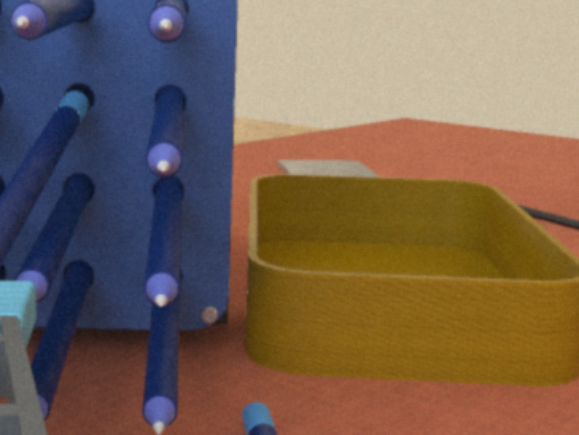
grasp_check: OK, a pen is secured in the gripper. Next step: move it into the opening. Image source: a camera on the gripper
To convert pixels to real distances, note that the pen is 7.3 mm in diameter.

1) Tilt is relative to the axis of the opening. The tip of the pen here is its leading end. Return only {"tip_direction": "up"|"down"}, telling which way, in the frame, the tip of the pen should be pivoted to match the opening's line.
{"tip_direction": "down"}
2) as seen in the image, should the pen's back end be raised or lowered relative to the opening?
it should be raised.
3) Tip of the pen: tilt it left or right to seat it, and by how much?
Left by 5°
